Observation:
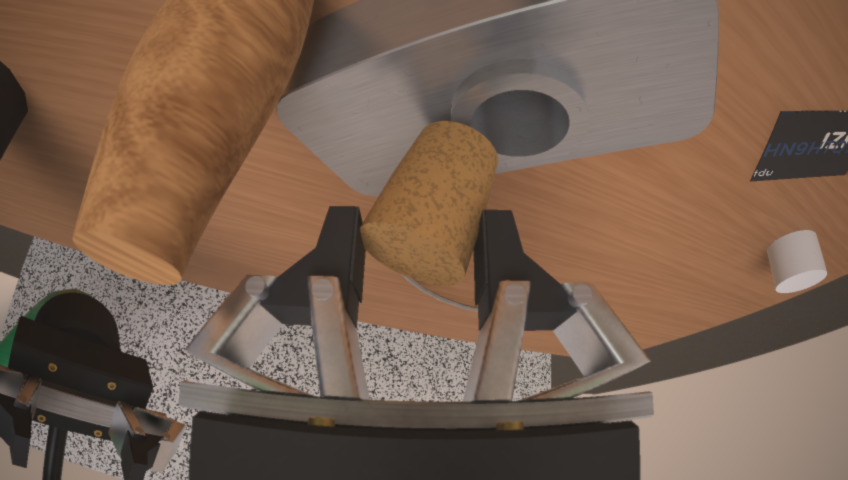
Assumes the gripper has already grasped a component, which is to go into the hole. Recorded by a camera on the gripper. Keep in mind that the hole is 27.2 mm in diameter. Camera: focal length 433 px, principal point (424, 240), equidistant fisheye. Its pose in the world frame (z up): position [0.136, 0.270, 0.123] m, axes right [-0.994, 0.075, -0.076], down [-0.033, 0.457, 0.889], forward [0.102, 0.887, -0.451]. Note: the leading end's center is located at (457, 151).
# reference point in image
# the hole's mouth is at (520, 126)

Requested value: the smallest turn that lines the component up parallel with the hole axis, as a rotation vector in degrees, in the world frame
[-2, -17, 0]
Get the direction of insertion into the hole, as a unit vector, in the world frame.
[0.00, 0.00, -1.00]
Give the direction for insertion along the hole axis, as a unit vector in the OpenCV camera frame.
[0.08, -0.89, 0.45]
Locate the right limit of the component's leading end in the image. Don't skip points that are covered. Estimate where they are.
(497, 160)
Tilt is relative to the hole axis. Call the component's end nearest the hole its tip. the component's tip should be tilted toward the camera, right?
yes
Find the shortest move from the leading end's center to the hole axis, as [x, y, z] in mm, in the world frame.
[-17.0, -7.6, 0.0]
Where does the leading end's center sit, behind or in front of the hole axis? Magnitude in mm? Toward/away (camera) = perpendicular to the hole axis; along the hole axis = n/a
Behind, 6.7 mm
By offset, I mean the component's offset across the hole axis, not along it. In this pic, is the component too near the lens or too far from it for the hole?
Too far
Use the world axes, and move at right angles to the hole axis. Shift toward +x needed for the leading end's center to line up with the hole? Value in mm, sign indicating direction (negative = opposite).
-17.0
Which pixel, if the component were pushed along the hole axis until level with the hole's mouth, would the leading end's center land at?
(458, 141)
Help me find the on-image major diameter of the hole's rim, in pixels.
99 px
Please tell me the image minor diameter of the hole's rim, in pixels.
66 px
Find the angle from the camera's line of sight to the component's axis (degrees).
52°
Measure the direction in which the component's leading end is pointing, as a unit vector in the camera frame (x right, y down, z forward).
[0.37, -0.82, 0.43]
